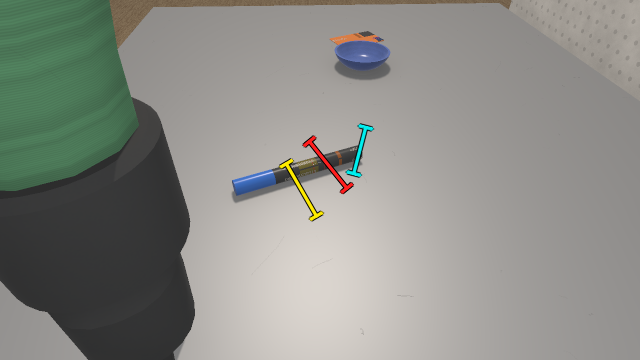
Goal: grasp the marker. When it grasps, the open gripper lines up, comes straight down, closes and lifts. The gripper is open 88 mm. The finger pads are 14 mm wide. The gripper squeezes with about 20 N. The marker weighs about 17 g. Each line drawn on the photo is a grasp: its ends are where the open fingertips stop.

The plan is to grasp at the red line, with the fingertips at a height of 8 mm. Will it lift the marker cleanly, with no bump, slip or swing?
Yes
